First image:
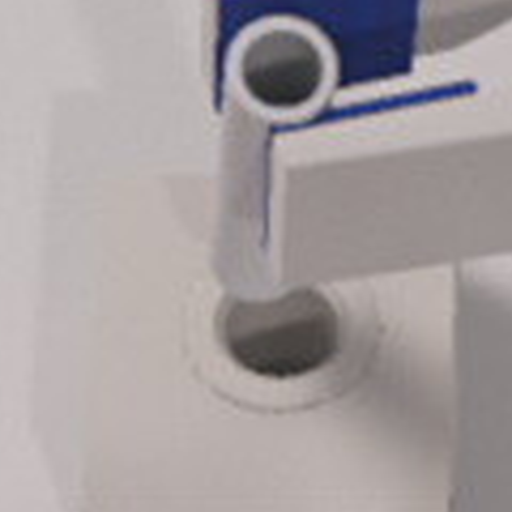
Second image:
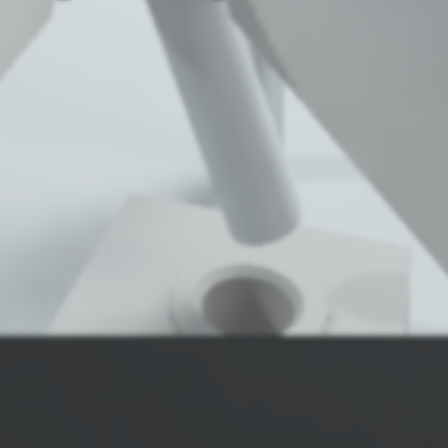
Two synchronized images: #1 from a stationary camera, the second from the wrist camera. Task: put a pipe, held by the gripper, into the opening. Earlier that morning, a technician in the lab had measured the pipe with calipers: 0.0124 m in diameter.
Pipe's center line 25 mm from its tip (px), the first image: (265, 198)
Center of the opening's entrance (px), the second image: (248, 299)
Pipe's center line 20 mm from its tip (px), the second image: (225, 106)
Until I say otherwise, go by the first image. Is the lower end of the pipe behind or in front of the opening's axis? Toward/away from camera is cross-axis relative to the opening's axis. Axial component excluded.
Behind
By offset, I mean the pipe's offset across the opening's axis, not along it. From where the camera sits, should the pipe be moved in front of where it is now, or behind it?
in front
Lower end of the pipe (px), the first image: (257, 253)
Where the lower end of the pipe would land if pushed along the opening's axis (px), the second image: (264, 293)
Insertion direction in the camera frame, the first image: [-0.02, 0.51, 0.86]
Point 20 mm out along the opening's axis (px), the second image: (250, 181)
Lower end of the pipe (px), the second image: (266, 219)
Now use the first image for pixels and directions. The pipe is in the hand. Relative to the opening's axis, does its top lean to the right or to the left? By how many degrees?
3.7° right
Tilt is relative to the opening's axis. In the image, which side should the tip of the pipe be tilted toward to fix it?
Right
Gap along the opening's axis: 1.27 cm
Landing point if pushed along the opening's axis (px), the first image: (263, 309)
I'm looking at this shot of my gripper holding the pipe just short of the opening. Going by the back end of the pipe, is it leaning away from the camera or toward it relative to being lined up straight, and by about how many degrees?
Toward the camera, 18.9°
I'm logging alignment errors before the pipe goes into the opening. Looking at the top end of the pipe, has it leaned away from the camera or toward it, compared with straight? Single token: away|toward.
toward
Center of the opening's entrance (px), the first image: (281, 324)
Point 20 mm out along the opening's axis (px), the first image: (272, 235)
